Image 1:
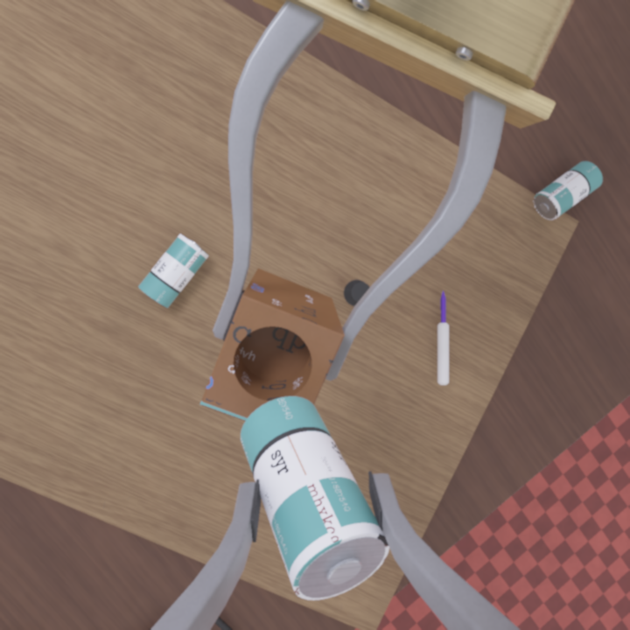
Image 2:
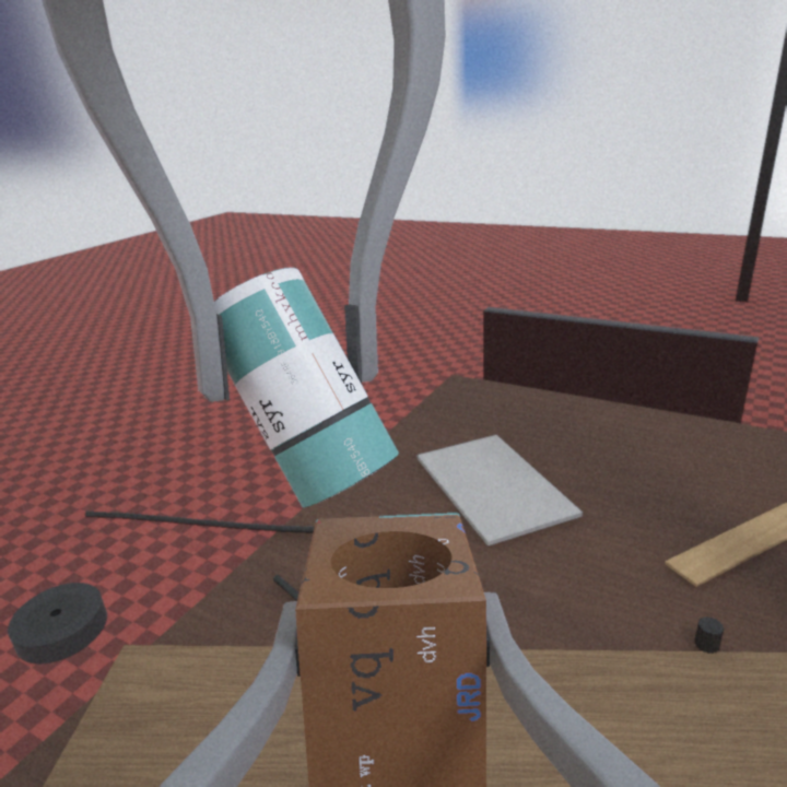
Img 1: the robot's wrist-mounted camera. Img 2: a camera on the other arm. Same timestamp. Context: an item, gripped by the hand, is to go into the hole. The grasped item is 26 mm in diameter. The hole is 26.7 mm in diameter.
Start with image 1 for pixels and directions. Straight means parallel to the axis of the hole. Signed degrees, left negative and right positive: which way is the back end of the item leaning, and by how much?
+22°
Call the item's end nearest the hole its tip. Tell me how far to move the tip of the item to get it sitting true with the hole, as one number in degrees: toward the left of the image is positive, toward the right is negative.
-22°
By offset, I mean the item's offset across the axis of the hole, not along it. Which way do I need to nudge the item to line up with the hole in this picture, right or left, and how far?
Left, 4.5 mm
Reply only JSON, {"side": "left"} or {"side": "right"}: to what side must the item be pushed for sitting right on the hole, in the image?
{"side": "left"}
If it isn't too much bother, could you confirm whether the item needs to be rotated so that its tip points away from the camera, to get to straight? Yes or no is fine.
Yes
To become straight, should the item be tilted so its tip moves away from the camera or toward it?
It should be tilted so its tip moves away from the camera.
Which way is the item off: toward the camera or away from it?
Away from the camera, 16.3 mm.
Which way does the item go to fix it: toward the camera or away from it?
Toward the camera, 16.3 mm.
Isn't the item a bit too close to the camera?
No
